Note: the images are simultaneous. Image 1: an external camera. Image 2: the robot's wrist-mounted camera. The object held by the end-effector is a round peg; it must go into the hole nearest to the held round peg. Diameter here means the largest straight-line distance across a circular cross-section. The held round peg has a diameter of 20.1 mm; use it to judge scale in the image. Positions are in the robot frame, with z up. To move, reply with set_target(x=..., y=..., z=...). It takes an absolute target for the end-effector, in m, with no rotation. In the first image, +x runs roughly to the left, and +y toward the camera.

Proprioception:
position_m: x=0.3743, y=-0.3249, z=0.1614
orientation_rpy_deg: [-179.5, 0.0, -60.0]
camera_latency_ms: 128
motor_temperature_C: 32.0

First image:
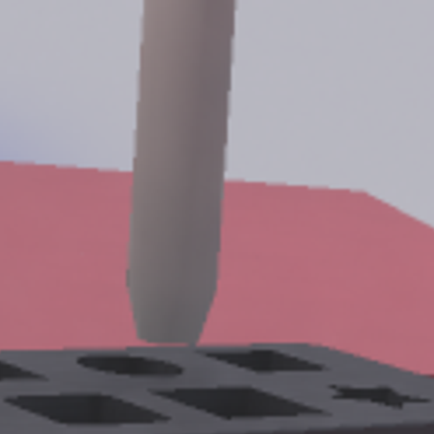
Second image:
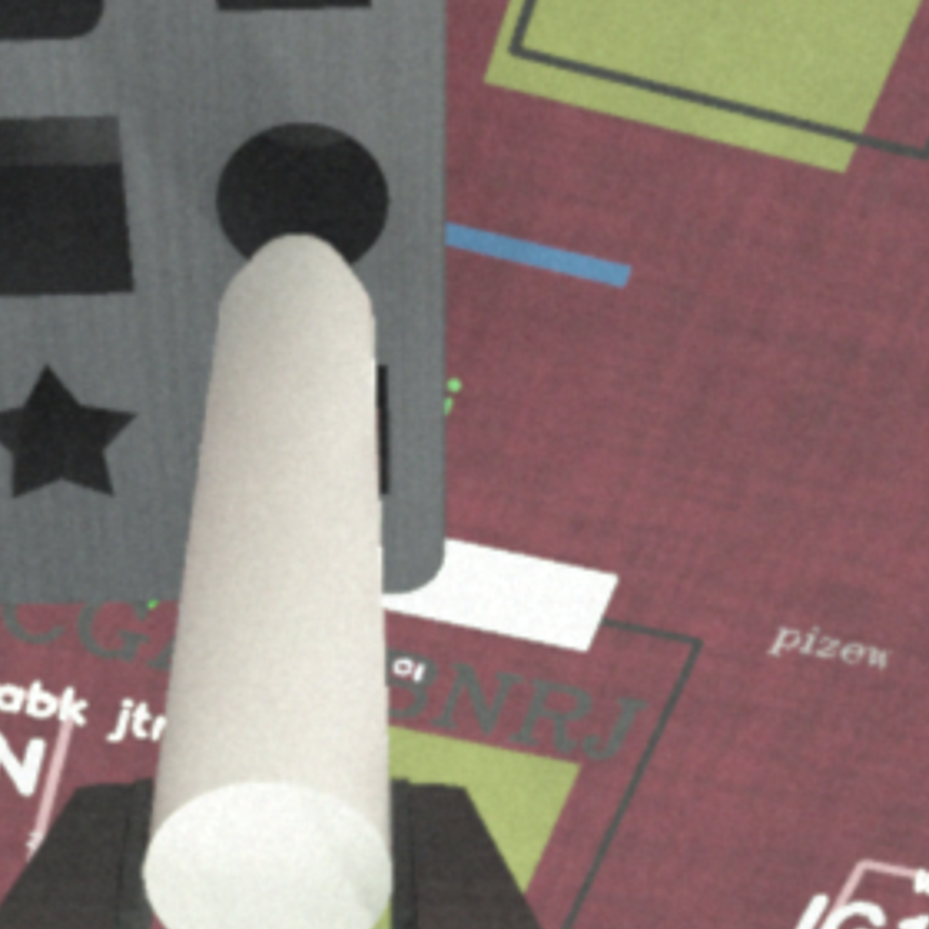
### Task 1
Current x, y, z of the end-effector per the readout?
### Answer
x=0.3743, y=-0.3249, z=0.1614
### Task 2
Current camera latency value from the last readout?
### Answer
128 ms
